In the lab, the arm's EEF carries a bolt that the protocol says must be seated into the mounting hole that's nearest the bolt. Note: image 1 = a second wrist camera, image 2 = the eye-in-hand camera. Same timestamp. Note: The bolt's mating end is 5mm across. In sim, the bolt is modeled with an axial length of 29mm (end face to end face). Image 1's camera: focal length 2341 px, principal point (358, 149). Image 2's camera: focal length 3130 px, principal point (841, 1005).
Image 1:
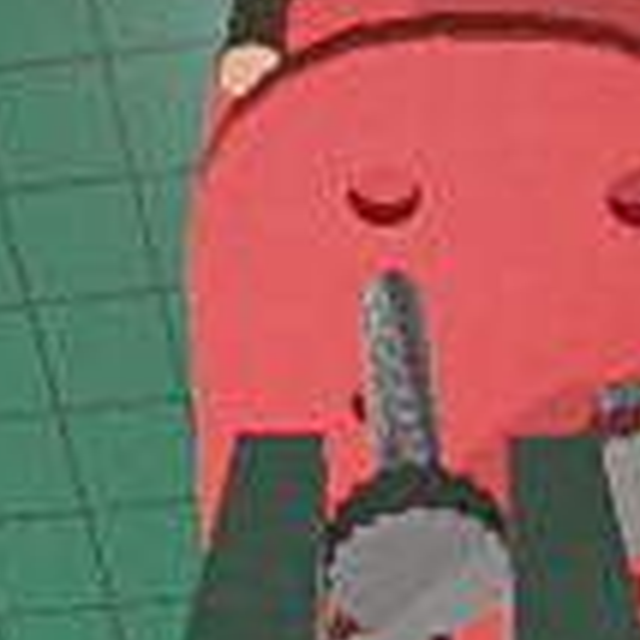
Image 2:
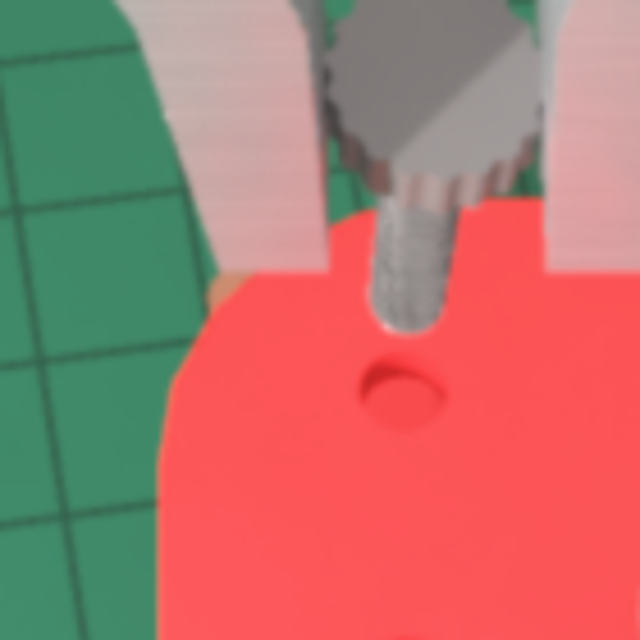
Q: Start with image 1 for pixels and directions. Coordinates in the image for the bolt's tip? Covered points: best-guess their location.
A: (389, 293)

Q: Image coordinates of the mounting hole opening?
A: (384, 197)

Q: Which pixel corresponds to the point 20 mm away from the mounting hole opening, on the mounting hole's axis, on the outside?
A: (380, 345)

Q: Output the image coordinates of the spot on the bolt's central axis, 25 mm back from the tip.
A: (414, 531)

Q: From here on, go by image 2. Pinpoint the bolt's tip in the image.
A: (407, 300)

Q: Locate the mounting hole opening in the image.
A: (403, 391)

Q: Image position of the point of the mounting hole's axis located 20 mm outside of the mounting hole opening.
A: (394, 239)

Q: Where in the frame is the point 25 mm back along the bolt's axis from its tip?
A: (432, 111)

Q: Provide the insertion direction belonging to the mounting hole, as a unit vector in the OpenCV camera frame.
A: [-0.11, 0.27, 0.96]

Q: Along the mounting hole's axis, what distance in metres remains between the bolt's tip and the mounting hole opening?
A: 0.0130 m

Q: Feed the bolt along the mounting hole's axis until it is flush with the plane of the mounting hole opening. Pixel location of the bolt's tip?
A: (412, 395)

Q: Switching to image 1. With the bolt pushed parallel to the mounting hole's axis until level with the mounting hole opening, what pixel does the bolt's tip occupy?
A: (391, 200)

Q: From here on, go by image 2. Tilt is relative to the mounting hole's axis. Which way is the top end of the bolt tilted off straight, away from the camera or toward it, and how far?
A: Toward the camera, 5 degrees

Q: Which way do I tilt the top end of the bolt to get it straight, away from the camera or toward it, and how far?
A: Away from the camera, 5 degrees

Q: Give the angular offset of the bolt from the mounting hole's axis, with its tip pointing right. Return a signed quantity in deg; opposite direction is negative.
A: -4

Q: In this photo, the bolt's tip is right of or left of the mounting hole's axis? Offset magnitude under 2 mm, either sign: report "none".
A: none

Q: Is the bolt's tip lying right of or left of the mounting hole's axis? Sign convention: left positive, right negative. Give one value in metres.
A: -0.0006
